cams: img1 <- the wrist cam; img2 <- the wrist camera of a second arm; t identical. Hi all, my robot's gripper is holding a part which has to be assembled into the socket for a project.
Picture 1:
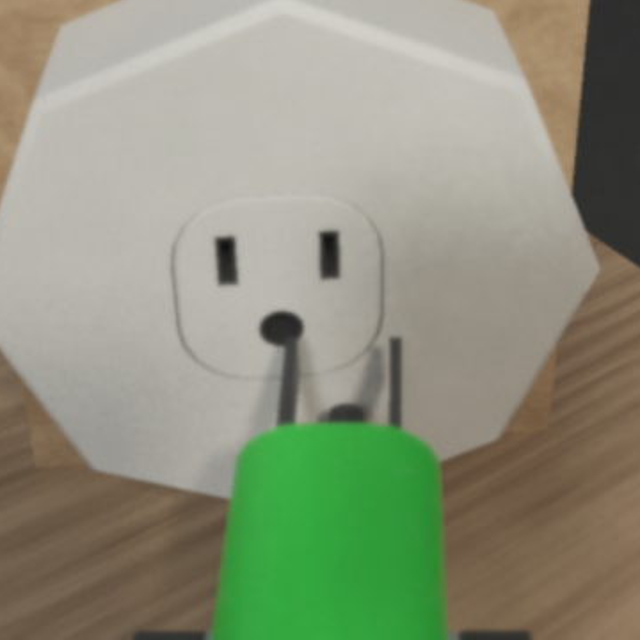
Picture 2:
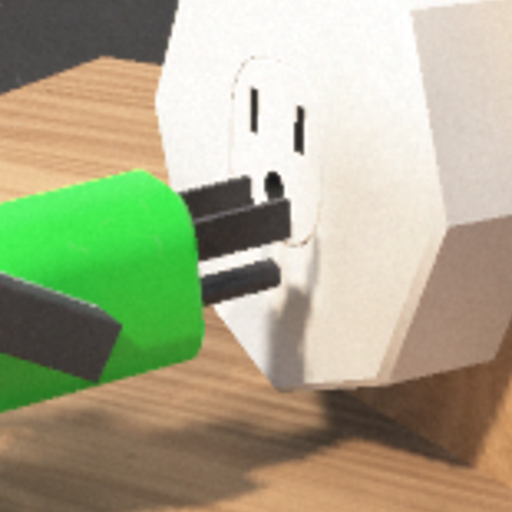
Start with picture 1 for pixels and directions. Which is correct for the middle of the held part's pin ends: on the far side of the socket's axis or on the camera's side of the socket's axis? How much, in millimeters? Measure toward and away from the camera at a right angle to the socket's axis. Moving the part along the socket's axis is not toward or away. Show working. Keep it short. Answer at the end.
Picture 1: leading end at (345, 381), socket at (279, 291)
Picture 2: leading end at (273, 236), socket at (275, 152)
Let g be the gap along the axis, d the offset away from picture 1's camera, and s the offset to the right in picture 1
s ≈ 7.4 mm
In picture 1 it looks 11.7 mm out along the axis: 0.6 g + 0.8 d - 0.03 s = 11.7
In picture 2 it looks 12.8 mm across the axis (down is positive): 0.95 d + 0.3 s = 12.8
Solving: g = 5.0 mm, d = 11.1 mm
Answer: Far side, 11.1 mm
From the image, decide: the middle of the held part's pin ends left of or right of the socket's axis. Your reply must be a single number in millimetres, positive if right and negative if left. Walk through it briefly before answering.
Leading end at (345, 381), socket at (279, 291)
Gap along the axis ≈ 5.1 mm
Pushed straight in, it lands at (342, 354)
Its miss has a component of 57.9 px right
Scale that way ≈ 7.82 px/mm
Offset = 57.9 / 7.82 = 7.4 mm
Answer: 7.4
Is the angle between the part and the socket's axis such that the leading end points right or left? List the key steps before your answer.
Leading end at (345, 381)
30 mm back along its center line: (334, 600)
If it were straight, that would be at (365, 578)
The difference has a component of 32.0 px left
At about 9.6 px/mm, that's 32.0 / 9.6 = 3.3 mm
Its rear end leans asin(3.3 / 30) = 6° that way, so its leading end points right
Answer: Right
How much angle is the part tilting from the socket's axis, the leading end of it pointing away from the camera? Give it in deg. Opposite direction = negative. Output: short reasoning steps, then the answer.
Leading end at (345, 381)
30 mm back along its center line: (334, 600)
If it were straight, that would be at (365, 578)
The difference has a component of 21.7 px away from the camera
At about 6.57 px/mm, that's 21.7 / 6.57 = 3.3 mm
Its rear end leans asin(3.3 / 30) = 6° that way, so its leading end points towards the camera
Answer: -6
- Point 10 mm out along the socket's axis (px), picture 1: (281, 343)
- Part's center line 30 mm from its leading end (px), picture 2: (95, 283)
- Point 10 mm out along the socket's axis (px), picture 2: (221, 160)
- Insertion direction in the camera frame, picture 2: [0.86, -0.21, 0.47]
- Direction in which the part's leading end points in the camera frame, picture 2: [0.90, -0.27, 0.34]
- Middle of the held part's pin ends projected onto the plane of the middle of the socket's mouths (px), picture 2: (300, 231)
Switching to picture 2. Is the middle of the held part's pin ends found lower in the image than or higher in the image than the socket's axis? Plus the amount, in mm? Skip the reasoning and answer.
Lower, 12.8 mm
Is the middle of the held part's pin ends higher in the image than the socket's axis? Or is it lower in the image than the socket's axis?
Lower
